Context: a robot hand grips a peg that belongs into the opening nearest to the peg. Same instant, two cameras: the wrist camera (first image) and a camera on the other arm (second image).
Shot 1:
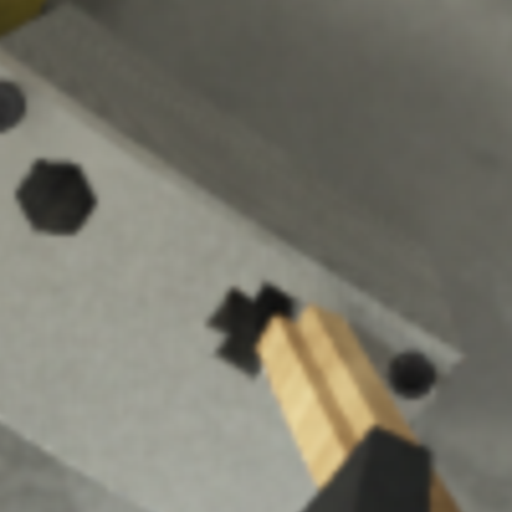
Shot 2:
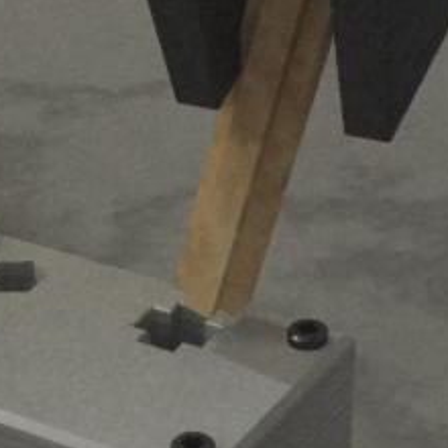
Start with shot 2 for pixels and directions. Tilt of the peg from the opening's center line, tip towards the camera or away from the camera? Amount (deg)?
8° away
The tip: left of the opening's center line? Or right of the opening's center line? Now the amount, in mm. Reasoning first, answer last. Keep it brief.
Tip at [211, 296], opening at [176, 325]
Gap along the axis ≈ 4.7 mm
Pushed straight in, it lands at [212, 322]
Its miss has a component of 35.4 px right
Scale that way ≈ 6.4 px/mm
Offset = 35.4 / 6.4 = 5.5 mm
Answer: 5.5 mm right
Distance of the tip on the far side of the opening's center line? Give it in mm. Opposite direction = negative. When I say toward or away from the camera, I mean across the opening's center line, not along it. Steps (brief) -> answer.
Shot 2: tip at [211, 296], opening at [176, 325]
Shot 1: tip at [303, 343], opening at [260, 331]
Let g be the gap along the axis, d the offset away from shot 2's camera, and s the offset to the right in shot 2
s ≈ 5.5 mm
In shot 2 it looks 4.2 mm out along the axis: 0.85 g + 0.53 d - 0.01 s = 4.2
In shot 1 it looks 1.1 mm out along the axis: 0.37 g - 0.93 d - 0.05 s = 1.1
Solving: g = 4.7 mm, d = 0.4 mm
Answer: +0.4
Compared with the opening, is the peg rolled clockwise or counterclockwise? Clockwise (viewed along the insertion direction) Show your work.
Across its tip, its midline runs from [182, 281] to [240, 311]
Matched to the opening, that would run from [183, 279] to [238, 312]
So it's rolled about 5° counterclockwise
Answer: counterclockwise
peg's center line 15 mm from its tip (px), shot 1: [336, 407]
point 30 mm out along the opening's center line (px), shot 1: [254, 435]
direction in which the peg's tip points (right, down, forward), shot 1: [-0.37, -0.29, 0.88]
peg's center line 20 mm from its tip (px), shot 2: [242, 187]
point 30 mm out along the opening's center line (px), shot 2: [168, 142]
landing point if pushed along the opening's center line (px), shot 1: [303, 329]
